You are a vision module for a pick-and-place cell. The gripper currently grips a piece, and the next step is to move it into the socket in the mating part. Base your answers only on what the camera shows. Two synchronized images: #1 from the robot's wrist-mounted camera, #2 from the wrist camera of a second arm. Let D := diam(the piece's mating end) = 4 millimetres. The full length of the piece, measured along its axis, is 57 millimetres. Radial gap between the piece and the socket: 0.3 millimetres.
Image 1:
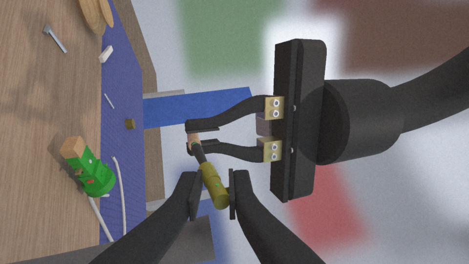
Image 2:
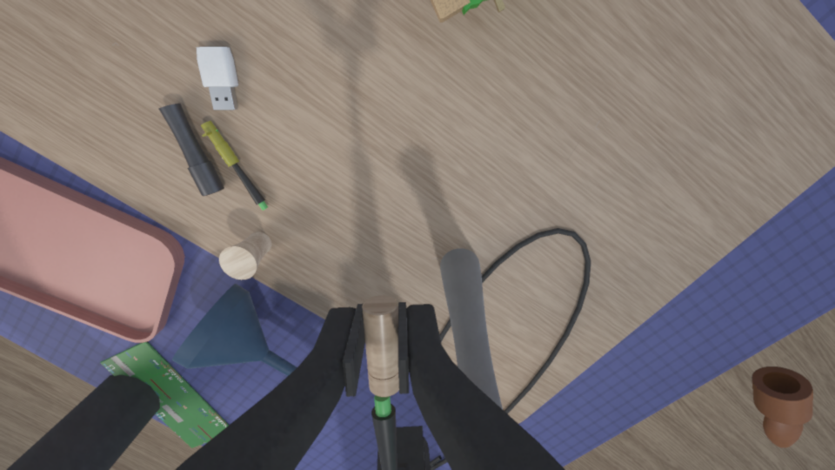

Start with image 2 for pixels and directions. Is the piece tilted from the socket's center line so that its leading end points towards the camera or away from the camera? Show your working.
Leading end at (381, 396)
20 mm back along its center line: (388, 457)
If it were straight, that would be at (385, 451)
The difference has a component of 6.7 px towards the camera
At about 3.39 px/mm, that's 6.7 / 3.39 = 2.0 mm
Its tail end leans asin(2.0 / 20) = 6° that way, so its leading end points away from the camera
So: away
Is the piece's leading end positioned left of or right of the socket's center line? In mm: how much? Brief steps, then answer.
Leading end at (381, 396), socket at (385, 385)
Gap along the axis ≈ 3.4 mm
Pushed straight in, it lands at (381, 385)
Its miss has a component of 4.3 px left
Scale that way ≈ 3.99 px/mm
Offset = 4.3 / 3.99 = 1.1 mm
So: left, 1.1 mm
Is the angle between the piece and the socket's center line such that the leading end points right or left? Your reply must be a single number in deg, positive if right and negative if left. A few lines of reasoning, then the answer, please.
Leading end at (381, 396)
20 mm back along its center line: (388, 457)
If it were straight, that would be at (385, 451)
The difference has a component of 2.2 px right
At about 3.68 px/mm, that's 2.2 / 3.68 = 0.6 mm
Its tail end leans asin(0.6 / 20) = 2° that way, so its leading end points left
So: -2
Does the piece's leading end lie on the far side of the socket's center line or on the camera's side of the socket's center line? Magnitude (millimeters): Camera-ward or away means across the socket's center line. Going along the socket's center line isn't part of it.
0.0 mm
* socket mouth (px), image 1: (194, 145)
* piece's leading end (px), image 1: (195, 145)
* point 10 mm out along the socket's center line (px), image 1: (195, 150)
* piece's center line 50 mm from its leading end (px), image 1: (216, 190)
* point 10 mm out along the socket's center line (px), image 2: (387, 414)
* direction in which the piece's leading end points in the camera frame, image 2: [-0.06, -0.96, -0.28]
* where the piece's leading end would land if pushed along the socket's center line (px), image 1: (194, 143)
